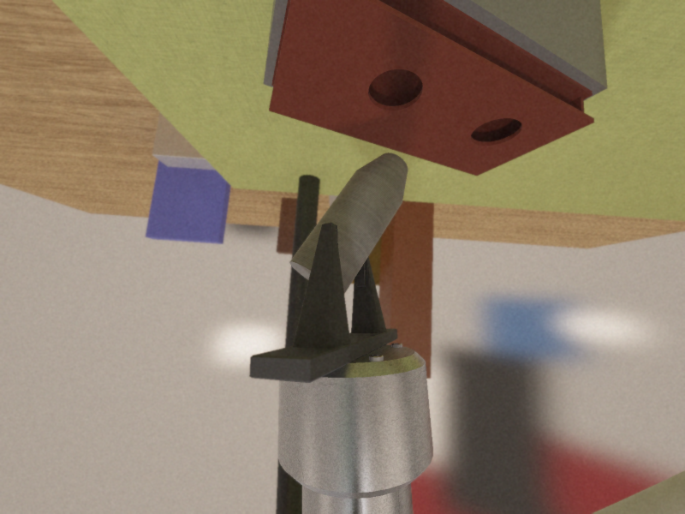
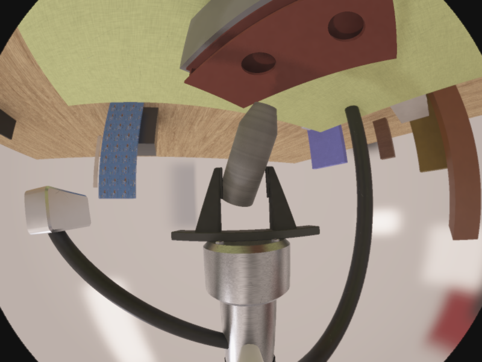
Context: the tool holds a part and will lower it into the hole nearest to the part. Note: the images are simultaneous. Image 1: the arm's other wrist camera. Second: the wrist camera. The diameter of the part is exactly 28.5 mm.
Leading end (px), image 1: (393, 165)
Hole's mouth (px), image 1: (395, 91)
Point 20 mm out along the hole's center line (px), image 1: (393, 125)
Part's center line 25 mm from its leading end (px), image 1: (369, 200)
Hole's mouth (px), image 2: (258, 64)
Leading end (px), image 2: (265, 105)
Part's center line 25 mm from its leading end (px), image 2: (255, 138)
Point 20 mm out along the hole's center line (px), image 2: (261, 82)
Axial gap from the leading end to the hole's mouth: 42.7 mm
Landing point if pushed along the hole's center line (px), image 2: (259, 64)
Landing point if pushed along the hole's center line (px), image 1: (396, 92)
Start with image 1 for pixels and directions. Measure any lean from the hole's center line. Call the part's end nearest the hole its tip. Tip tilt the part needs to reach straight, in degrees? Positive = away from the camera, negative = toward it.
-15°
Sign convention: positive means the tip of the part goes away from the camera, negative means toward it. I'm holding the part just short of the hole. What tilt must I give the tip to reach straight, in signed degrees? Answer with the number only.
-15
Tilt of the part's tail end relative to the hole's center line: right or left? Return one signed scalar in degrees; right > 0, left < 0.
-26
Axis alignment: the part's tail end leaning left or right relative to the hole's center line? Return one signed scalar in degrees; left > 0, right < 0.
26
